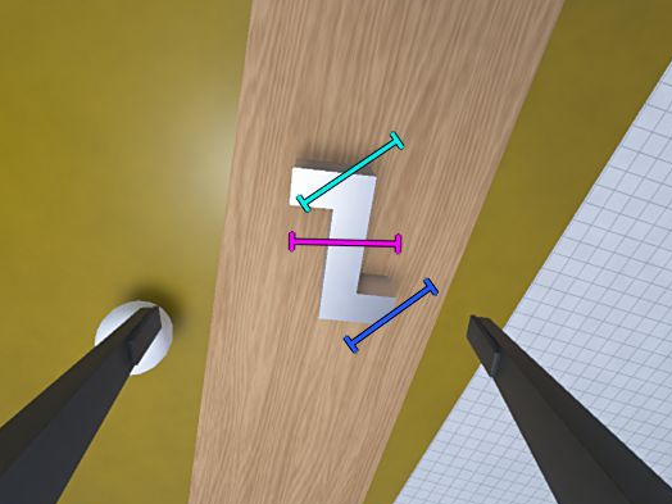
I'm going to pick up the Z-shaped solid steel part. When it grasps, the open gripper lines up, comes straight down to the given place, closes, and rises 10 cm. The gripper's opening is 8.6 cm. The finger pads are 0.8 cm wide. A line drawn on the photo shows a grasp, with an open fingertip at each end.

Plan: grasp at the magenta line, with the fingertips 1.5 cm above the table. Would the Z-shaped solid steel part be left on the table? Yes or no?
No
